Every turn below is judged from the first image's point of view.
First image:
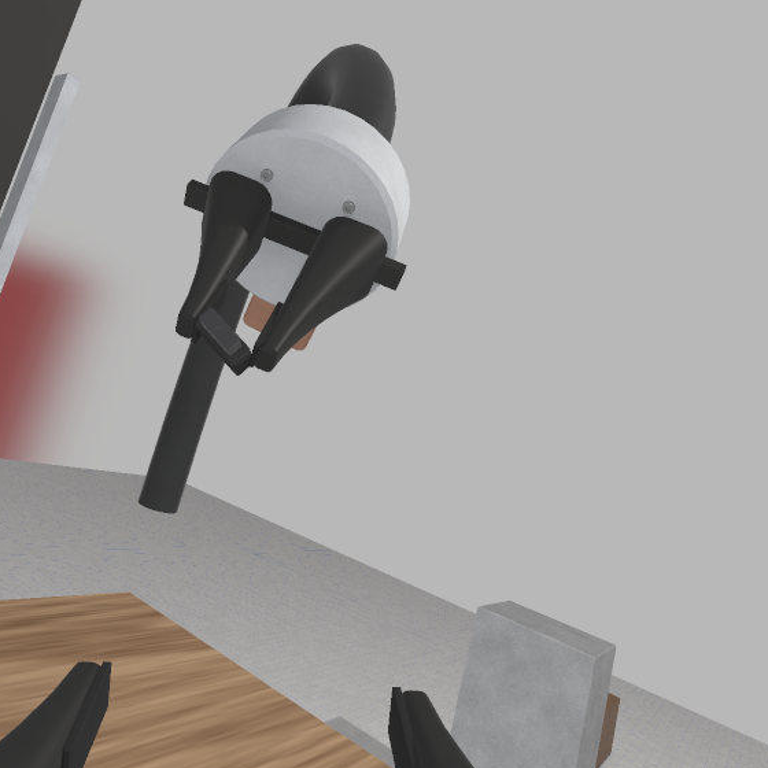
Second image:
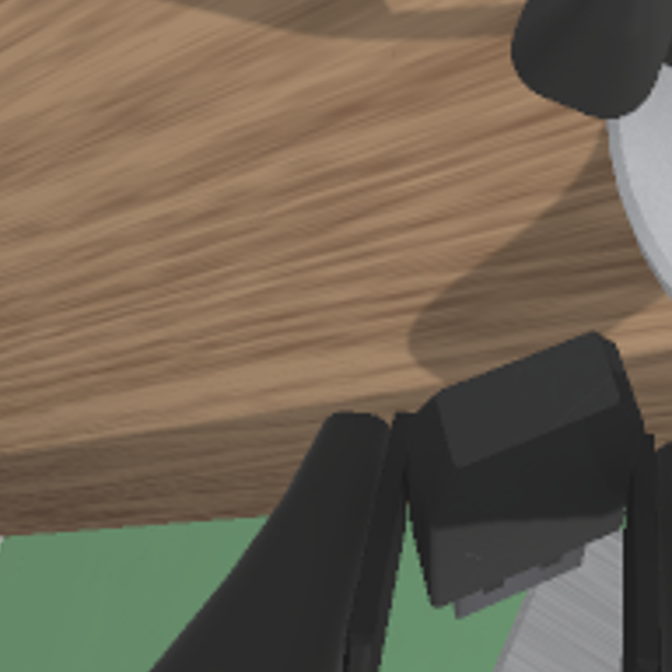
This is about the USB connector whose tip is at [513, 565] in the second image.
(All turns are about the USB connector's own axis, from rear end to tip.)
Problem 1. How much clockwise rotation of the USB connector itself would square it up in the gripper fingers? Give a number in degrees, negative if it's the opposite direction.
-24
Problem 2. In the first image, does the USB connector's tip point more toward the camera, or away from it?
toward
